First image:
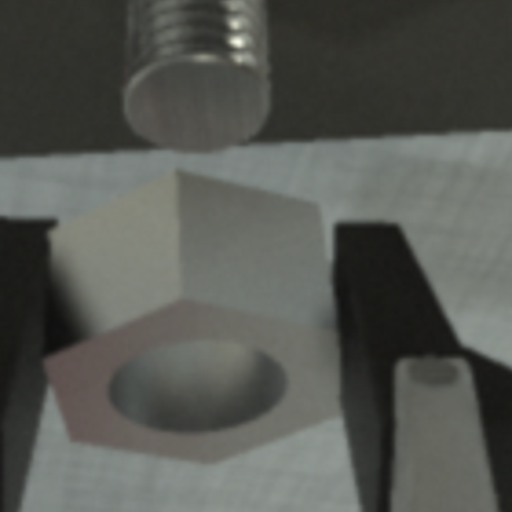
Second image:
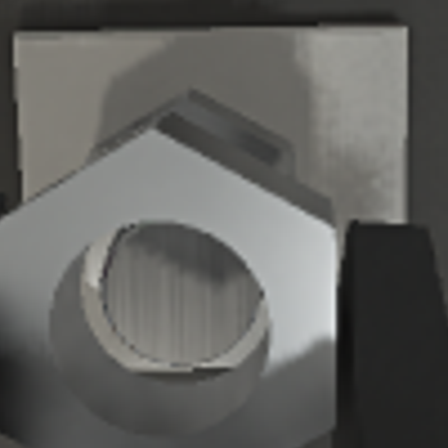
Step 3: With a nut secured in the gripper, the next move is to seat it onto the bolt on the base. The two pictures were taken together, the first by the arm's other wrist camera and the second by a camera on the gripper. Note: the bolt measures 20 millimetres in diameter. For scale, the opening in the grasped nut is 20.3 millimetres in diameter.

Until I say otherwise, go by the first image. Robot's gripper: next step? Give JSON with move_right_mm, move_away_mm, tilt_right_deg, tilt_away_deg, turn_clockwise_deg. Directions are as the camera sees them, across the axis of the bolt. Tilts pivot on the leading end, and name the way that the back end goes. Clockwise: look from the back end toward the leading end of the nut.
{"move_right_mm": 0.1, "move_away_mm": -5.7, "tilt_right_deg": -3, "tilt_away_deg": -2, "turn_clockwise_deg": 0}
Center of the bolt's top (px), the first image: x=195, y=108
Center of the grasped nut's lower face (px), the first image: x=191, y=261
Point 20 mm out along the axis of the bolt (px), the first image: x=193, y=231
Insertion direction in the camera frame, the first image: [0.00, -0.64, 0.76]
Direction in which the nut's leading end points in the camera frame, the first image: [-0.06, -0.67, 0.74]
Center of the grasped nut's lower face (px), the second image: x=178, y=289
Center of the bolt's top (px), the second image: x=180, y=292
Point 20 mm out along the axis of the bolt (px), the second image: x=173, y=341
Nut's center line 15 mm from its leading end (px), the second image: x=162, y=325
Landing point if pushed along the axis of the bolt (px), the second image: x=185, y=246
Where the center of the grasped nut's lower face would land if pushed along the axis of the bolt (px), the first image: x=194, y=137

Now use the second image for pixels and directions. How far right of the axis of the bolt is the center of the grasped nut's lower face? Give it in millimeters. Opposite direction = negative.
1

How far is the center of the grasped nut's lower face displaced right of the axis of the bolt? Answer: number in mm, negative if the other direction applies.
1
